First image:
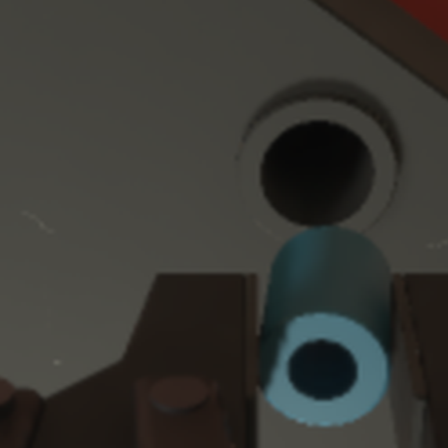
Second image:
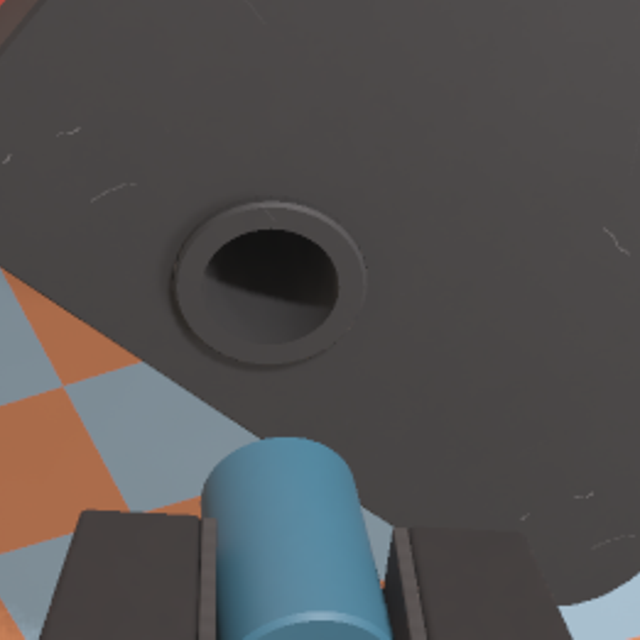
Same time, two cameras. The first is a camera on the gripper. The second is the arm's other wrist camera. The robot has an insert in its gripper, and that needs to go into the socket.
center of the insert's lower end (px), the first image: (330, 281)
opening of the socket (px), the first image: (317, 174)
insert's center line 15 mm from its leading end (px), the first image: (323, 357)
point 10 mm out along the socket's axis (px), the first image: (320, 210)
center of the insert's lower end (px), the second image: (278, 498)
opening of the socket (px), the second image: (270, 288)
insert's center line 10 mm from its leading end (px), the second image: (295, 597)
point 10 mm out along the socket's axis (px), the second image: (273, 348)
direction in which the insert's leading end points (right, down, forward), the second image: [-0.09, -0.41, 0.91]
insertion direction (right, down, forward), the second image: [0.00, -0.40, 0.92]
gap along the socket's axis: 28.8 mm
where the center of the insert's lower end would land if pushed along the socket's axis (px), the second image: (267, 294)
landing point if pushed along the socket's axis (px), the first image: (318, 169)
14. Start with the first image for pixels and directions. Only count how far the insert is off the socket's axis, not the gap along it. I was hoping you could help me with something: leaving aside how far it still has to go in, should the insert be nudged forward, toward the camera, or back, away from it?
back
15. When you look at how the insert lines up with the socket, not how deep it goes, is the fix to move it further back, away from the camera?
Yes
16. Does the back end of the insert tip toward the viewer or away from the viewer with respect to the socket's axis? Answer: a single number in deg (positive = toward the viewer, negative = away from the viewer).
1
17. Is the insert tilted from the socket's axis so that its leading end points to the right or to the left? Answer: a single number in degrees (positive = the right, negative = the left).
5
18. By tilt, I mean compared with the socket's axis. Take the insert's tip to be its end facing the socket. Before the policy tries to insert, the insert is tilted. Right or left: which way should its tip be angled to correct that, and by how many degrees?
Left, 5 degrees
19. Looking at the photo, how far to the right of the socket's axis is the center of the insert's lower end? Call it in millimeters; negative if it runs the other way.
0.3
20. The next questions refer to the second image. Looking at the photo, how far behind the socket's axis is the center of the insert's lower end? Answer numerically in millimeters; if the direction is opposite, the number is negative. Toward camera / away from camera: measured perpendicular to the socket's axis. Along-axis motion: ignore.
0.7
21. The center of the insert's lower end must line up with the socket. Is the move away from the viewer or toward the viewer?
toward
